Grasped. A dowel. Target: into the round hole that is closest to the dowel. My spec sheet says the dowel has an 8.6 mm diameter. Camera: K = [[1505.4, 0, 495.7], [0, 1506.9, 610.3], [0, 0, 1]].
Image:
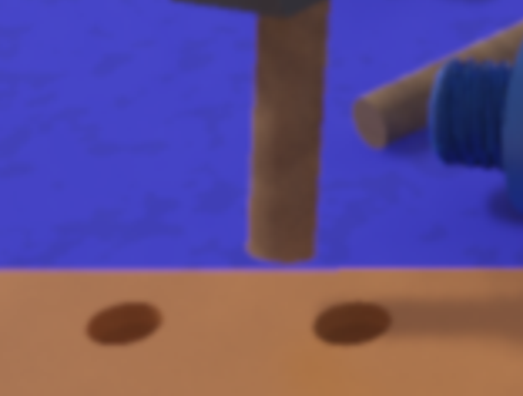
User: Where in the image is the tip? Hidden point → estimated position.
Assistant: [281, 252]
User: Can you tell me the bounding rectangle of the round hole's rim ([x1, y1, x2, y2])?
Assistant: [312, 301, 391, 346]
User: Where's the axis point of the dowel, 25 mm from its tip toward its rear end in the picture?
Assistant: [291, 45]
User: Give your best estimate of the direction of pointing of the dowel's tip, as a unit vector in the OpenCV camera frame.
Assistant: [-0.12, 0.85, 0.51]
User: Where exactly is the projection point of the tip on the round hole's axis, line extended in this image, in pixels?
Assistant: [343, 266]
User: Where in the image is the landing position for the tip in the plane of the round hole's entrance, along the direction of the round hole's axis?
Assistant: [292, 309]
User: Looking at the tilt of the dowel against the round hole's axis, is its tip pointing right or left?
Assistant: Left
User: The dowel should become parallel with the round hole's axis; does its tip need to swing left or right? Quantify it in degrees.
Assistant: Right, 13 degrees
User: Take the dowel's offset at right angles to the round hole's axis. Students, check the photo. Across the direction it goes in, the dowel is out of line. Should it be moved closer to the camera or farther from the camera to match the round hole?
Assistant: Closer
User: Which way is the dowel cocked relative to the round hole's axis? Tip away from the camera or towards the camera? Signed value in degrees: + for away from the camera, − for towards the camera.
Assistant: -11
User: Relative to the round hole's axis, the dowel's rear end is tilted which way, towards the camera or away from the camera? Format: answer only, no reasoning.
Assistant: Away
